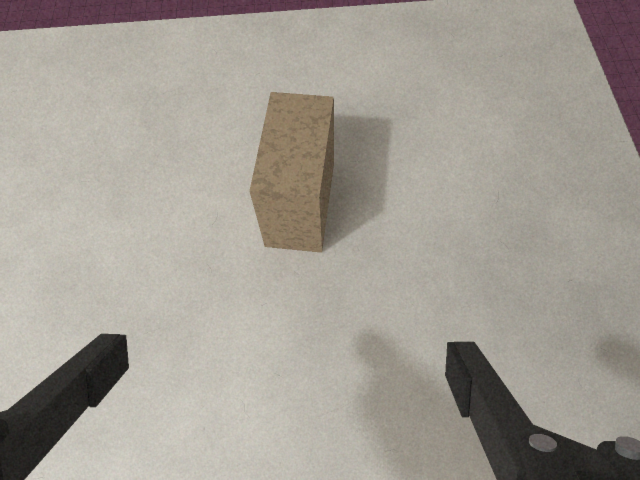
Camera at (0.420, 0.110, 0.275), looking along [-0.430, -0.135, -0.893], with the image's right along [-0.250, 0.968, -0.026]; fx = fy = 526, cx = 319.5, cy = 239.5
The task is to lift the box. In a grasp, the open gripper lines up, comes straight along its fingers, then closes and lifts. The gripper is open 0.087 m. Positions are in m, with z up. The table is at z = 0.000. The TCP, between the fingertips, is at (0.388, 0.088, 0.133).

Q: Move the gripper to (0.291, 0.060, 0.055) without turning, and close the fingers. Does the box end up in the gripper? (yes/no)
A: yes
